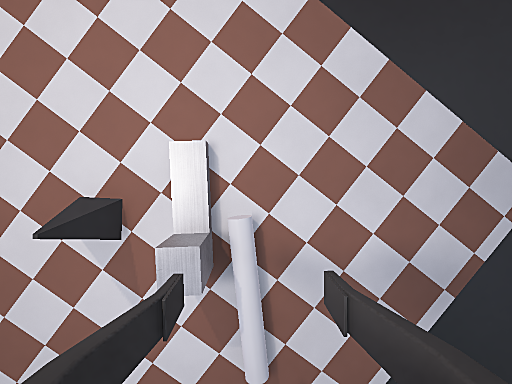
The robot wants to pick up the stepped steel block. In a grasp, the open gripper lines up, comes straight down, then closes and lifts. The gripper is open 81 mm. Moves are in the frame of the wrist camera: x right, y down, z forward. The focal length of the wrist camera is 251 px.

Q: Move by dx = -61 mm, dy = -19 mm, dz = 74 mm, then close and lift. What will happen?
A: It's held firmly, and lifts cleanly.
